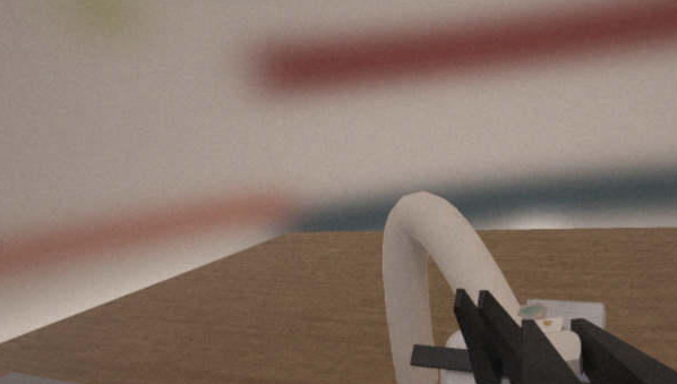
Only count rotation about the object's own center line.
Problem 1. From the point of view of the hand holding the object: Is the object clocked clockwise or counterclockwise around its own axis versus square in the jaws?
Counterclockwise
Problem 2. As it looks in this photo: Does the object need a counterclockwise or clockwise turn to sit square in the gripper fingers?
Clockwise
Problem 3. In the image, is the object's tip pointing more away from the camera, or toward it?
Away
